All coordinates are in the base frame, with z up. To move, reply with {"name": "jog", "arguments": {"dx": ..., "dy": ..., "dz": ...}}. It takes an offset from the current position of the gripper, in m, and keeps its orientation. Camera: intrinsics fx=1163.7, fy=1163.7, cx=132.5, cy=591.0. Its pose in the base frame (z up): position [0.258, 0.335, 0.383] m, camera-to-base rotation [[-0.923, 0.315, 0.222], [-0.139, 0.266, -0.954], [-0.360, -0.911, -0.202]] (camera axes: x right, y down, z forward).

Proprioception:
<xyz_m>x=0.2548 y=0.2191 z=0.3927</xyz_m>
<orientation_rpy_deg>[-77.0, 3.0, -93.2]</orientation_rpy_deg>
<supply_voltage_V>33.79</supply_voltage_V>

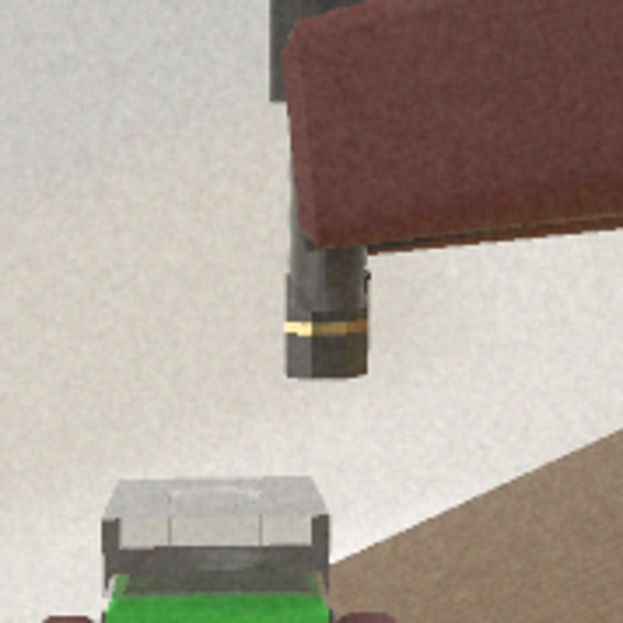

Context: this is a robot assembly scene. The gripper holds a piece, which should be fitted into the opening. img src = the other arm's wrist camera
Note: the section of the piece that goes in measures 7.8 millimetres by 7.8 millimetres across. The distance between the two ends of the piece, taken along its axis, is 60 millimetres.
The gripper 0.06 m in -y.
{"name": "jog", "arguments": {"dx": 0.0000, "dy": -0.0600, "dz": 0.0000}}
